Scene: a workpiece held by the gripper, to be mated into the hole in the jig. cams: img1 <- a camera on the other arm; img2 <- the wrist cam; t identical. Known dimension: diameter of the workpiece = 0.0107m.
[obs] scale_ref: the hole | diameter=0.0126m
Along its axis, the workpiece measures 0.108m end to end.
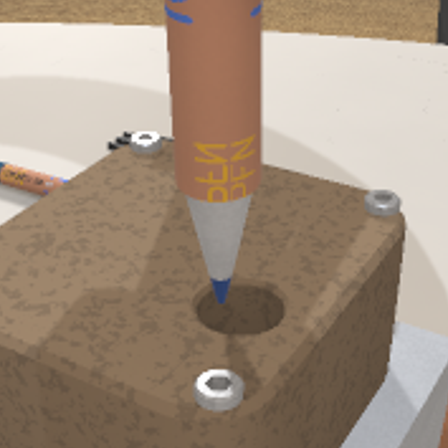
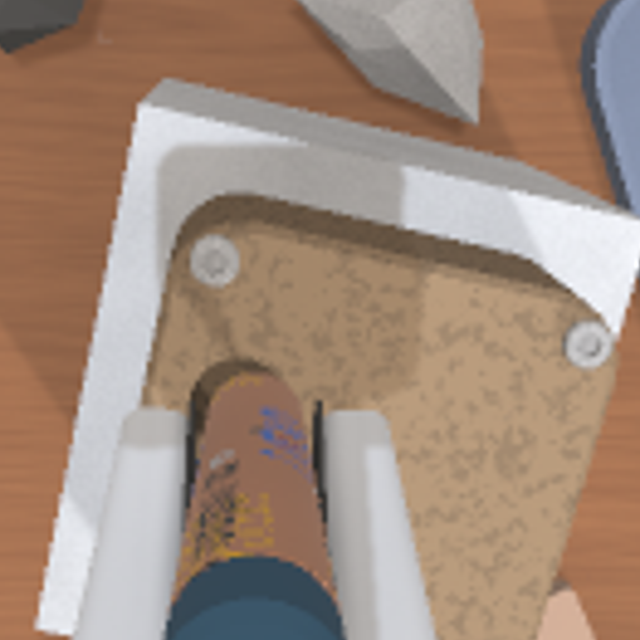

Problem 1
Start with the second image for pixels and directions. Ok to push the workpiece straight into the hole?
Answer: Not yet. Swing the workpiece's rear end 6 degrees down in the image, pivoting on its leading end. Move the workpiece 2.1 mm left and 2.4 mm down in the image. Then guide it straight in.
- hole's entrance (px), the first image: (240, 305)
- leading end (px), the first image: (221, 301)
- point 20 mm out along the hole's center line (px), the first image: (241, 179)
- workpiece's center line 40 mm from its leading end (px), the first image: (214, 32)
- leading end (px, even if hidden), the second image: (255, 392)
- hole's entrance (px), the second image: (238, 407)
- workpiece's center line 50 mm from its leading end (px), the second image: (255, 474)
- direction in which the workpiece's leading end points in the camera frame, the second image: [-0.02, -0.20, 0.98]
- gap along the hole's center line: 1.9 mm
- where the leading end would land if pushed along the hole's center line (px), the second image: (255, 388)
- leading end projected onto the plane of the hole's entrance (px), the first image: (221, 312)
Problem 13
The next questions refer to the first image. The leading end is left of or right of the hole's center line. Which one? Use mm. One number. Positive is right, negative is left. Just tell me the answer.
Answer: -2.7
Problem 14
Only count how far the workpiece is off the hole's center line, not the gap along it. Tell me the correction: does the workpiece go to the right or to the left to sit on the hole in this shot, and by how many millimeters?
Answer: To the right, 2.7 millimeters
